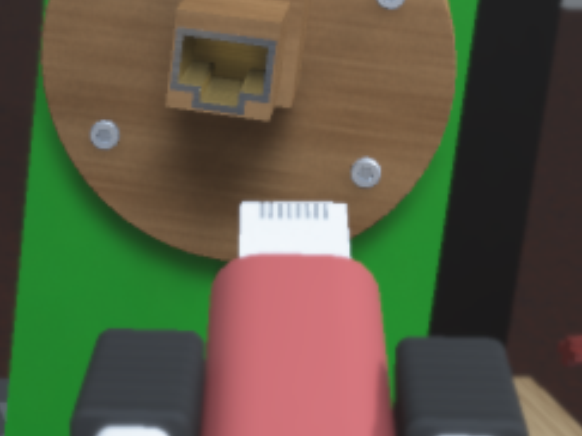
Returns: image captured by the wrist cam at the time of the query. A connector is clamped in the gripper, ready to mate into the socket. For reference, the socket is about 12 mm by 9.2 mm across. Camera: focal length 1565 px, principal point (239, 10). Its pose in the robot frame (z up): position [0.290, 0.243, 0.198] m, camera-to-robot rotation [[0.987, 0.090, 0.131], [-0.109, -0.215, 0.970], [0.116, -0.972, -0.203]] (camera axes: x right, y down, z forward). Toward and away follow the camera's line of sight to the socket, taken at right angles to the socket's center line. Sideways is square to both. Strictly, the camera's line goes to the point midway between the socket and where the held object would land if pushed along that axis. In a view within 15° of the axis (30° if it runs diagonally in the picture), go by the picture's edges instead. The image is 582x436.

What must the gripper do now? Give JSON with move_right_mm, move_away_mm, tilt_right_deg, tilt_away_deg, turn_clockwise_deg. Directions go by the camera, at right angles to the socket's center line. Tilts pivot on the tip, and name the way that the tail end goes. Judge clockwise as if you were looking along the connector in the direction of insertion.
{"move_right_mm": -15.4, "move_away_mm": -3.1, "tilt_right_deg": -9, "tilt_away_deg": -9, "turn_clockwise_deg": 6}
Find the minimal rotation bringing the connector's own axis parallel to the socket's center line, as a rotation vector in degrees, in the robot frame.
[-10, 2, -6]
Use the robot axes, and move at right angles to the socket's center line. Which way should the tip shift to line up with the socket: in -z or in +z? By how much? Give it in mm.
6.5 mm +z
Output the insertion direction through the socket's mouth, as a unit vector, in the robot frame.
[0.22, 0.98, 0.00]
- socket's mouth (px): (222, 65)
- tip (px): (293, 227)
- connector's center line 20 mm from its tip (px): (295, 328)
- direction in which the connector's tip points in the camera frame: [0.02, -0.38, 0.92]
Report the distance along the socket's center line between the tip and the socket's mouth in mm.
Can't tell exactly from nearly end-on: about 38 to 61 mm. A side view would settle it.
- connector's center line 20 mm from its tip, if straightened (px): (277, 292)
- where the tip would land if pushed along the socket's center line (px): (318, 124)
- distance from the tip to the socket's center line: 15.7 mm
